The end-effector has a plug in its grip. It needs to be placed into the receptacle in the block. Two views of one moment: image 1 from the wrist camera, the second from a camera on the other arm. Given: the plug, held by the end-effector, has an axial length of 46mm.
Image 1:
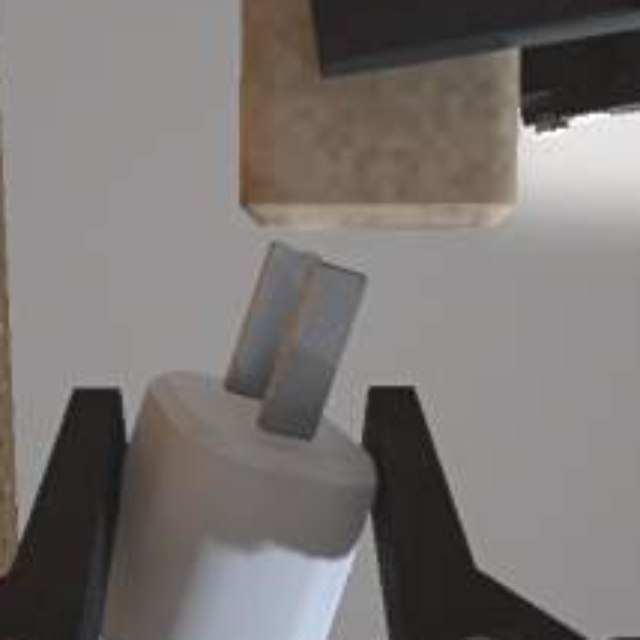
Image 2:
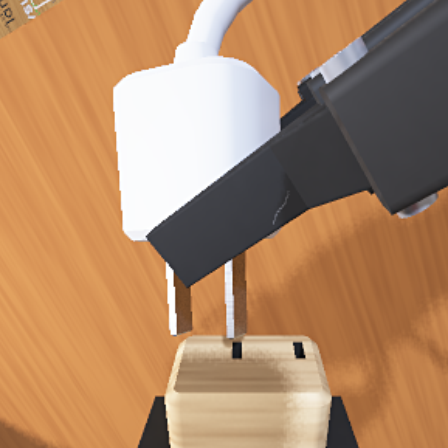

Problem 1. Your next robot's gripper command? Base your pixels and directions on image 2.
Tilt the plug's tail end 19 degrees closer to the camera, pivoting on its leading end. Roll it 23 degrees counterclockwise, as seen from its tail end. Shift the plug 11.9 mm right and 0.9 mm closer to the camera. Then guide it straight in.
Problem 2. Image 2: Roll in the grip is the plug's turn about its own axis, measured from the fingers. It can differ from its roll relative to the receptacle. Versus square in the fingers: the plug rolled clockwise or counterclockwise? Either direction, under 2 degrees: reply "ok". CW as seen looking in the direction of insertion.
Clockwise
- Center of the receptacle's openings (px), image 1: (326, 226)
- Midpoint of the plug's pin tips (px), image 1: (317, 256)
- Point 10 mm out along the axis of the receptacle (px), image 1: (325, 328)
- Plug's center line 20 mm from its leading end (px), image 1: (261, 423)
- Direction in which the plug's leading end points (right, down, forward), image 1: [0.32, -0.95, -0.06]
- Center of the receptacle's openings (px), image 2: (268, 350)
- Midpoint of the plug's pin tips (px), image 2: (209, 335)
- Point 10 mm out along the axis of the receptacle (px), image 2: (269, 305)
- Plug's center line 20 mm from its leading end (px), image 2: (204, 233)
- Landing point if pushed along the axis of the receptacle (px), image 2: (209, 348)
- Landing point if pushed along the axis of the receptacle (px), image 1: (317, 227)
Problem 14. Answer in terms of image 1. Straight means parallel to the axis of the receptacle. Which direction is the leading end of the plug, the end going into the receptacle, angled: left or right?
right
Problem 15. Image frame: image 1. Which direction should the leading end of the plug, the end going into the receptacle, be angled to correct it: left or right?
left
